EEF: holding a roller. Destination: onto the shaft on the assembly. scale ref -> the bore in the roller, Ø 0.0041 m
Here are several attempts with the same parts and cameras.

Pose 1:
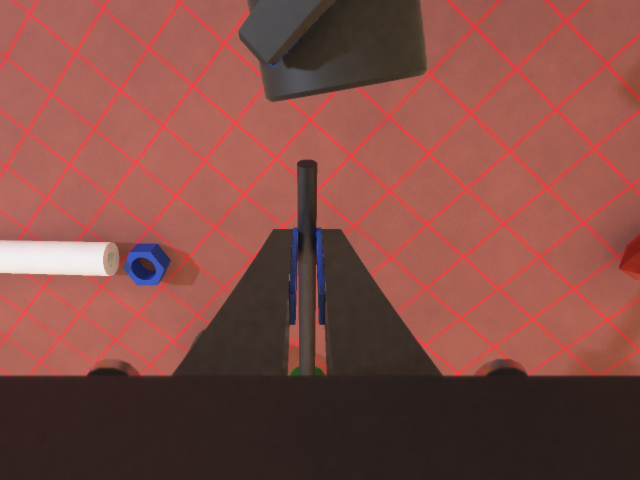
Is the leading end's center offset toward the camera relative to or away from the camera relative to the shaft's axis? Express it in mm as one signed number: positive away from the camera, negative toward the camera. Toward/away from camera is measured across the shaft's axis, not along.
-2.1

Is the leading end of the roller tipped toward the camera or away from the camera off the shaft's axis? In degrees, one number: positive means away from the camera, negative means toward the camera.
-18
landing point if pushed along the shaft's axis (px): (343, 169)
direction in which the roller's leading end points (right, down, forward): [0.17, 0.95, 0.26]

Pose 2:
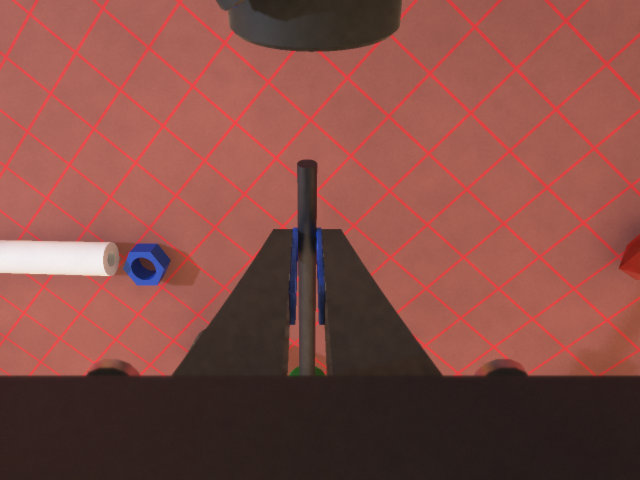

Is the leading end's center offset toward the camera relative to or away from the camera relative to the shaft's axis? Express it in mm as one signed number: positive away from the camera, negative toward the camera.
-0.3

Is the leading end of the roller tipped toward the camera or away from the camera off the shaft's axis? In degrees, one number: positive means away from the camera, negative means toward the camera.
2
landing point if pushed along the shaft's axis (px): (313, 164)
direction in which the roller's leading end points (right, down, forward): [0.01, 0.81, 0.59]

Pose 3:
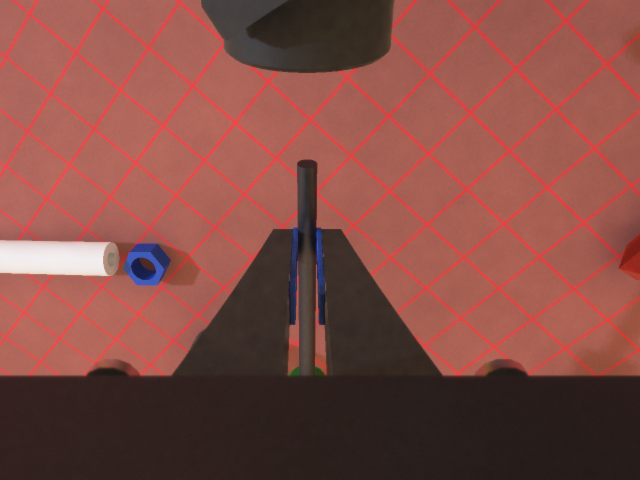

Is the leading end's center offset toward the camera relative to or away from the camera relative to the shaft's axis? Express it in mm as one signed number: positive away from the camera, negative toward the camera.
0.0

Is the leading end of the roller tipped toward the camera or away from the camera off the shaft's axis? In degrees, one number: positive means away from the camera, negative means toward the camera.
0
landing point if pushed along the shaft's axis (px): (307, 163)
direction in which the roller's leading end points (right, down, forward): [0.00, 0.83, 0.56]
